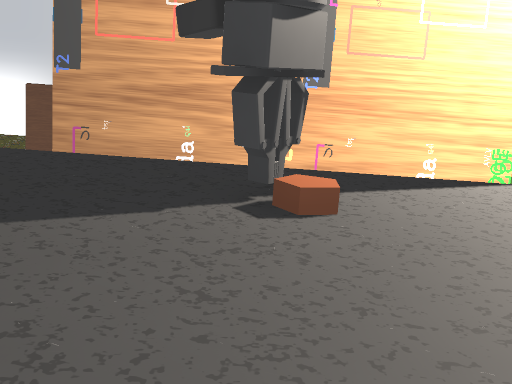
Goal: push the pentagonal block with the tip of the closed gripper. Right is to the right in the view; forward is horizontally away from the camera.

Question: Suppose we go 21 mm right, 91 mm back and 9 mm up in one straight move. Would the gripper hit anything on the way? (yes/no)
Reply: yes
